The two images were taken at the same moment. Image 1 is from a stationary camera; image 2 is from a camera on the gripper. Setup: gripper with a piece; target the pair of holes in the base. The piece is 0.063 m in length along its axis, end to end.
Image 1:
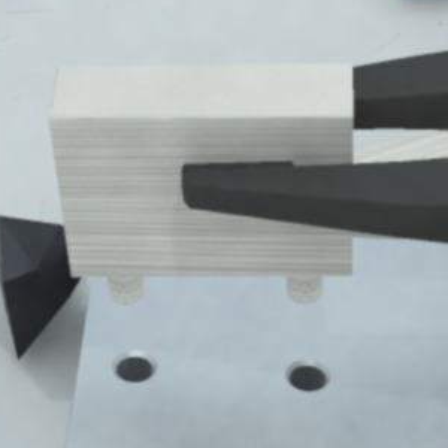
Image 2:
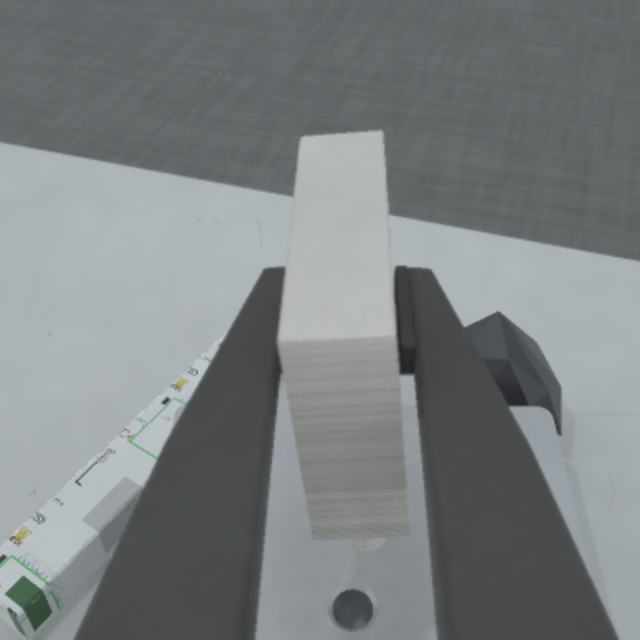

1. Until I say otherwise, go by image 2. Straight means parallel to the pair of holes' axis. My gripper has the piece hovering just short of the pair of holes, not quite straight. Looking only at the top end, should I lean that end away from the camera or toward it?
Toward the camera.
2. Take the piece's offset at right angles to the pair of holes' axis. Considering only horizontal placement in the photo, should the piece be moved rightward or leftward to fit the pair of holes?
It should be moved leftward.
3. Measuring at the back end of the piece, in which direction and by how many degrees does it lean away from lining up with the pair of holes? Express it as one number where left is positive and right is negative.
+5.4°
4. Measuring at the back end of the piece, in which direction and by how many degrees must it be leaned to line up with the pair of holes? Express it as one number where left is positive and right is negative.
-5.4°
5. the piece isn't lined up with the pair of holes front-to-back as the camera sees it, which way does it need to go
forward, toward the camera
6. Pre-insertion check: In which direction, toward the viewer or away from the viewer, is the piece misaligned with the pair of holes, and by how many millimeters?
Away from the viewer, 2.2 mm
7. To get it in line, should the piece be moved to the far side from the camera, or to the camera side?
To the camera side, 2.2 mm.
